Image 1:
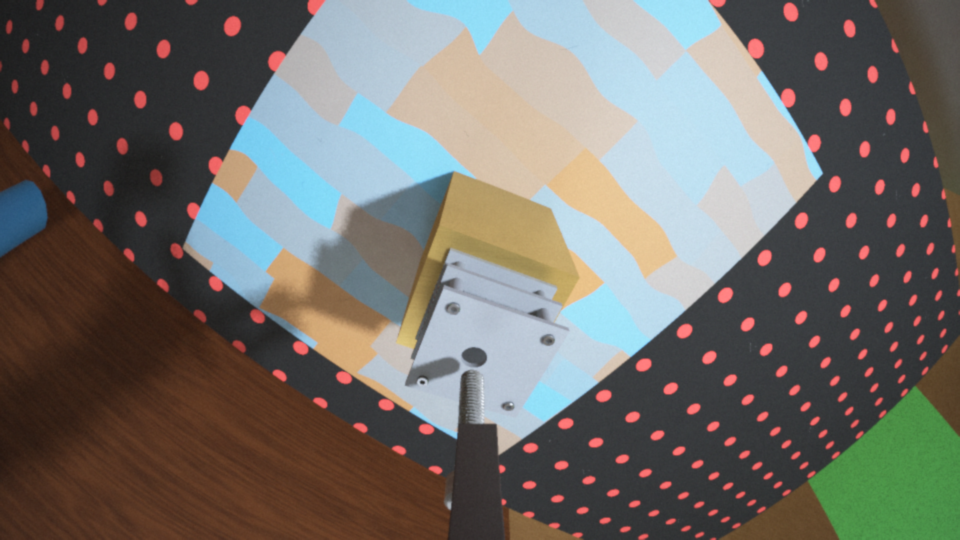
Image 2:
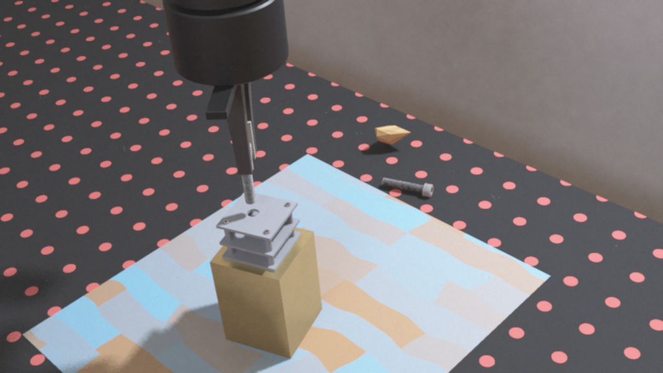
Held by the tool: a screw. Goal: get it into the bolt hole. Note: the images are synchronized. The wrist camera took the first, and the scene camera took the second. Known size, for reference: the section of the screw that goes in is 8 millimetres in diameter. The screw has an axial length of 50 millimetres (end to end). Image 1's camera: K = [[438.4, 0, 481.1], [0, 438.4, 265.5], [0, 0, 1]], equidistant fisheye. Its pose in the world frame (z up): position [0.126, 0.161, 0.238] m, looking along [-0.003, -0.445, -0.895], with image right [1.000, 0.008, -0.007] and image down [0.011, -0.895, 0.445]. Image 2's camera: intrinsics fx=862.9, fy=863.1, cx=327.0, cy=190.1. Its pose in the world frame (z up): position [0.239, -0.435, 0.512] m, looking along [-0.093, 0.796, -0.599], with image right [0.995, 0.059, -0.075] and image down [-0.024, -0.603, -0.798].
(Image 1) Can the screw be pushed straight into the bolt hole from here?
Yes. It's lined up and straight, so push it straight in.
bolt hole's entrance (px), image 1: [474, 357]
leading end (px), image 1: [472, 378]
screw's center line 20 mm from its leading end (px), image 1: [471, 421]
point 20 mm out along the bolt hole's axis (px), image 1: [472, 396]
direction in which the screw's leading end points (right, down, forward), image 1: [0.00, -0.44, 0.90]
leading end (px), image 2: [250, 201]
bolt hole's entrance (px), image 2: [253, 212]
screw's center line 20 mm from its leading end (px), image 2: [247, 179]
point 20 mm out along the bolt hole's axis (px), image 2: [249, 191]
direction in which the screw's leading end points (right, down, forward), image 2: [0.07, 0.80, 0.59]
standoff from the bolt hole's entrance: 0.0108 m
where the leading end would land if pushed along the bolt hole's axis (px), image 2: [252, 212]
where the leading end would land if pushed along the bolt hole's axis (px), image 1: [473, 357]
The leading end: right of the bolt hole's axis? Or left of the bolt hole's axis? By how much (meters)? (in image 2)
left, 0.0004 m
